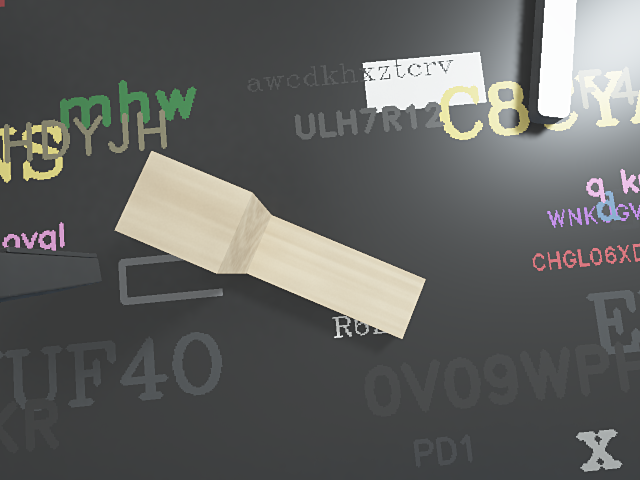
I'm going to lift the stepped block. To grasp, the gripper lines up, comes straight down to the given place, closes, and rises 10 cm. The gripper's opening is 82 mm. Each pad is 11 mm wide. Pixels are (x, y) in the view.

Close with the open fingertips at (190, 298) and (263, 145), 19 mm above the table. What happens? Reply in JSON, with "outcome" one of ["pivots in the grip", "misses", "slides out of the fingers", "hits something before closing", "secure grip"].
{"outcome": "secure grip"}
